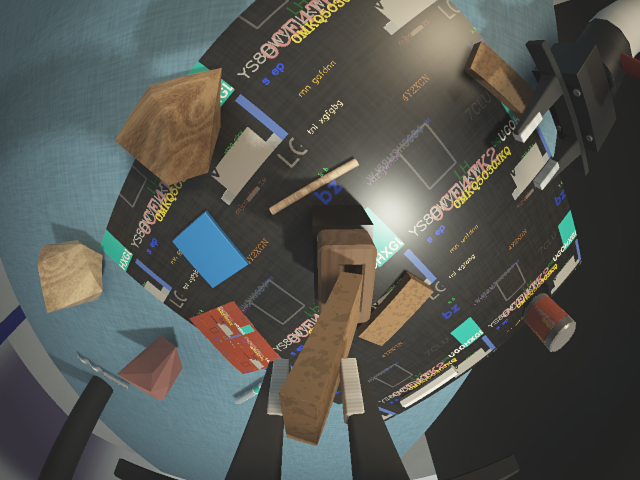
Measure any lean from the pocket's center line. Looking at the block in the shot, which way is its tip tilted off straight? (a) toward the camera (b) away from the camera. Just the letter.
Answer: b
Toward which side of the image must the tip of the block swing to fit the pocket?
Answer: Left
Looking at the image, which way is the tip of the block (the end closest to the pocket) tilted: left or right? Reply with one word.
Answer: right
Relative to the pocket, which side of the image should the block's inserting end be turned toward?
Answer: Left
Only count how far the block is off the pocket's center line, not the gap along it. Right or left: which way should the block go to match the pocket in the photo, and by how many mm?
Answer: Right, 0.8 mm
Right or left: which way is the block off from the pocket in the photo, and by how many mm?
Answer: Left, 0.8 mm
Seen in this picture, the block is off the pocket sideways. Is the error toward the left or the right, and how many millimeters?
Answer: Toward the left, 0.8 mm
